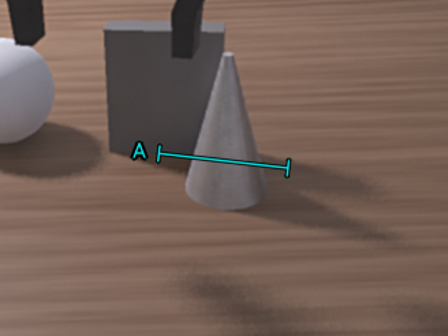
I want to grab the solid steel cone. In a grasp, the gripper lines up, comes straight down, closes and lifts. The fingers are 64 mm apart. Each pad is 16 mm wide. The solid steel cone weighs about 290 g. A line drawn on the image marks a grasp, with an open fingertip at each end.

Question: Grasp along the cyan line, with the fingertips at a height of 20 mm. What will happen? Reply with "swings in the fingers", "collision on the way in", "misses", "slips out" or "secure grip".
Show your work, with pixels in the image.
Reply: Open fingertips: (158, 153) and (287, 168)
Way in: clear.
The fingers overlap it by 53 mm from their tips.
Width at the pads: 30 mm
Once gripped, the pads press on it about 15° from head-on.
Weight: about 290 g
Center of mass: (226, 151), 7 mm horizontally from the middle of where it's gripped
The pads can hold that.
Answer: secure grip
